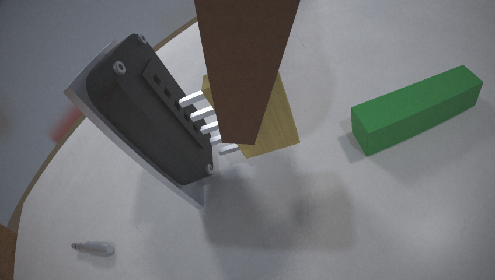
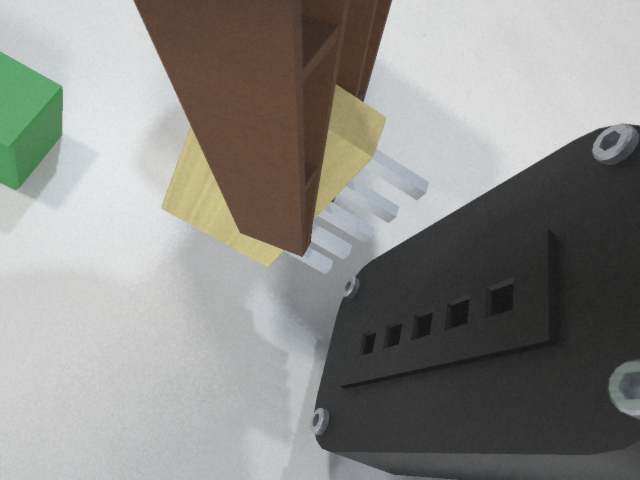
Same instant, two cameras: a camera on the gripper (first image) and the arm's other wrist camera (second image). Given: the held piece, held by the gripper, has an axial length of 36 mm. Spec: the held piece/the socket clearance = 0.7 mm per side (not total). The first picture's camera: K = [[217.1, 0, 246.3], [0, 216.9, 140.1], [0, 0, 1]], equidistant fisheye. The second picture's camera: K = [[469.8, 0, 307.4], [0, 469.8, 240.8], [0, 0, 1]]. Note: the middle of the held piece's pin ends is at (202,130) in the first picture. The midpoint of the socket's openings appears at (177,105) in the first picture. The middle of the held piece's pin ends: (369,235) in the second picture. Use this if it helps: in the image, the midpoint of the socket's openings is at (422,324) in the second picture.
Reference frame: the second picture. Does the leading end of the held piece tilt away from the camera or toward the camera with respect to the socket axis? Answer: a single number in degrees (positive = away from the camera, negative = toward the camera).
-5

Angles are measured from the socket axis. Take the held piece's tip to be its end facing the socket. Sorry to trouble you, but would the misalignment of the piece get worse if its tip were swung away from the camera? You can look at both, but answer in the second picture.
No

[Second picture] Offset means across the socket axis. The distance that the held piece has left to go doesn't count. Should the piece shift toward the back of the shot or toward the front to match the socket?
Toward the front

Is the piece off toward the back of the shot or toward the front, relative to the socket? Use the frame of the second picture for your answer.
Toward the back

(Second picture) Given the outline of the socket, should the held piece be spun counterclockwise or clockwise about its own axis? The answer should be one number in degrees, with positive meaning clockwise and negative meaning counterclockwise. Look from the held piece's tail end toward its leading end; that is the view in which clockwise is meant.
3

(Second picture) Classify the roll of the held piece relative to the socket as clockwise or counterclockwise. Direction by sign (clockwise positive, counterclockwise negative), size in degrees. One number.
-3

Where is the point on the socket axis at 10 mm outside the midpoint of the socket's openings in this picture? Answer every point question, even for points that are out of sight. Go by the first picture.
(195,96)

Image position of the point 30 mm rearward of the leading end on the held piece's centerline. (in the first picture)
(273,106)

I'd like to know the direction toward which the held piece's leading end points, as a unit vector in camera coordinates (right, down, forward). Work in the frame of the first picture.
[-0.93, 0.29, 0.22]

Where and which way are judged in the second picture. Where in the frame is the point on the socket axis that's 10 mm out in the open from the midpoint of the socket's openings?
(370,299)

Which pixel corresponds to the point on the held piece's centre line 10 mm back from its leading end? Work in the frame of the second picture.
(323,208)

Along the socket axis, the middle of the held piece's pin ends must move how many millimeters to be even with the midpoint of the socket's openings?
9.2 mm

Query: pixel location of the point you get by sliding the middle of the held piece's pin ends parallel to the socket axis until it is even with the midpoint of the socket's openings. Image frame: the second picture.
(409,256)

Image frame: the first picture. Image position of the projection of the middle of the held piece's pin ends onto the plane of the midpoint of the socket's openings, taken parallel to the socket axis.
(183,139)
